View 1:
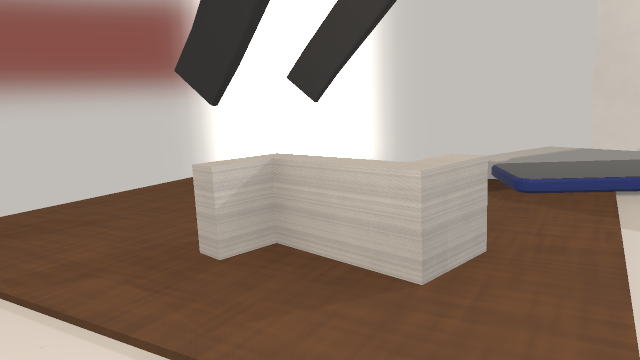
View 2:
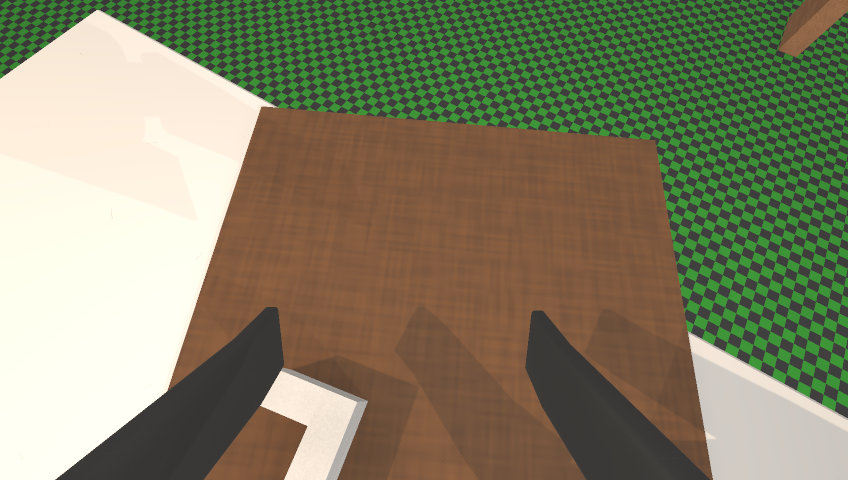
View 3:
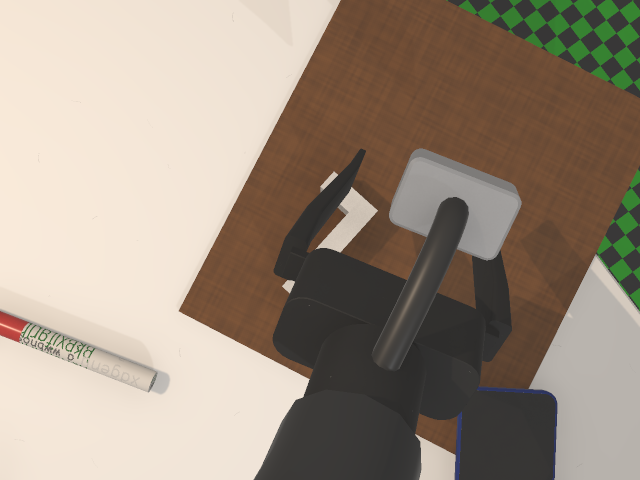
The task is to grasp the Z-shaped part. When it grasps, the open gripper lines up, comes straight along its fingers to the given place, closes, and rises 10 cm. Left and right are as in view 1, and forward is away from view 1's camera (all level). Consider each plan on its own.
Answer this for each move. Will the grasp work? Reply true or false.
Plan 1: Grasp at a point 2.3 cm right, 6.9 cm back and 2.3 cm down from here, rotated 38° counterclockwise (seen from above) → false
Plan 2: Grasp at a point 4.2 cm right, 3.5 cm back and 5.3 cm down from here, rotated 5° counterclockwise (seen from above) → false
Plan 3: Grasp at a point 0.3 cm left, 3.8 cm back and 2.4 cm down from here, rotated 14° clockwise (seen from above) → true
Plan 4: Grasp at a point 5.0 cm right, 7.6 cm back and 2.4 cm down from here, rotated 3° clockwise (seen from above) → true
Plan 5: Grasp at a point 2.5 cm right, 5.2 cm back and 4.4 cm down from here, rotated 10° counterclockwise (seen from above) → true
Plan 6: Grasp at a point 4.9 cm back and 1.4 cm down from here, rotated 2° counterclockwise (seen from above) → false
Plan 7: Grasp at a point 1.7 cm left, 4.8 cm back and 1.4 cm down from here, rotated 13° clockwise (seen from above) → false
